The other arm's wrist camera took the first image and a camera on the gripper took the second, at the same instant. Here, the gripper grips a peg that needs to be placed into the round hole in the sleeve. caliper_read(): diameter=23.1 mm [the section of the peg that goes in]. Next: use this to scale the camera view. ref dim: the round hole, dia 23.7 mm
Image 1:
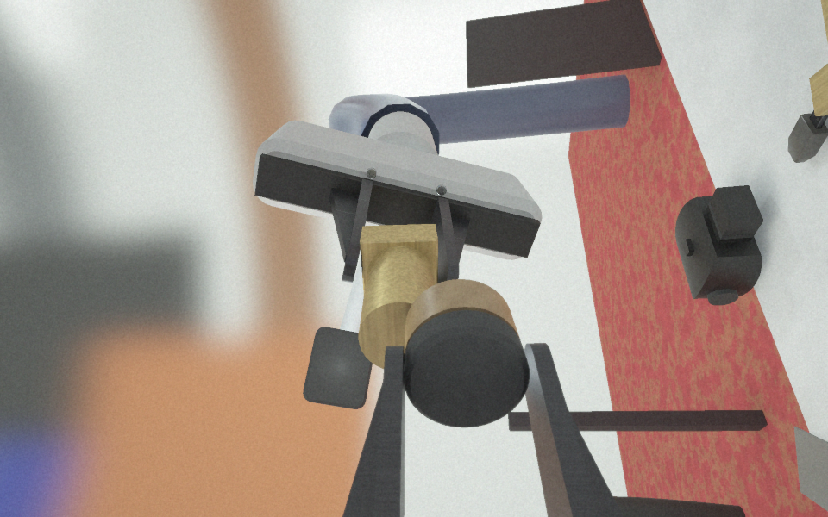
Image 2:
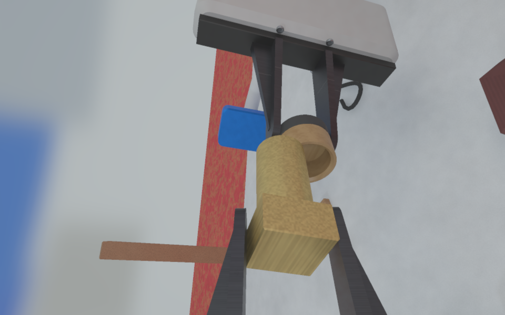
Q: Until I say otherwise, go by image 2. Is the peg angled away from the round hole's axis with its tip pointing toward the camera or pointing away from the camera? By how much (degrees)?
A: 0°

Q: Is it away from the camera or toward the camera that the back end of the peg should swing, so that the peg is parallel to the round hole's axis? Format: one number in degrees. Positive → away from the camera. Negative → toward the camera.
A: 0

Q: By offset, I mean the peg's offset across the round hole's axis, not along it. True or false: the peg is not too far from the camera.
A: True

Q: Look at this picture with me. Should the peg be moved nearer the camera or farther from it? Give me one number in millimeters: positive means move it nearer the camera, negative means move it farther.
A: -11 mm

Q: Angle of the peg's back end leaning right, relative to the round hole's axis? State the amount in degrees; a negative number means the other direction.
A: -1

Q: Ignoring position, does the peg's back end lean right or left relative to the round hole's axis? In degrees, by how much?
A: 1° left
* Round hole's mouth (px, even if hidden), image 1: (458, 326)
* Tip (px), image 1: (400, 338)
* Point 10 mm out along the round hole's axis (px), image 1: (456, 308)
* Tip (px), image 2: (279, 154)
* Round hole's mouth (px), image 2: (307, 163)
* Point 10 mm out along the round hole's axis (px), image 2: (310, 178)
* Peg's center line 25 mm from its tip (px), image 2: (283, 193)
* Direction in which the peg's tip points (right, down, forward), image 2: [0.00, -0.67, 0.74]
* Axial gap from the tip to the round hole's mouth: 1 mm
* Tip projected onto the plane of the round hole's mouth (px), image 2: (279, 152)
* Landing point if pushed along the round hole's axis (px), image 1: (399, 341)
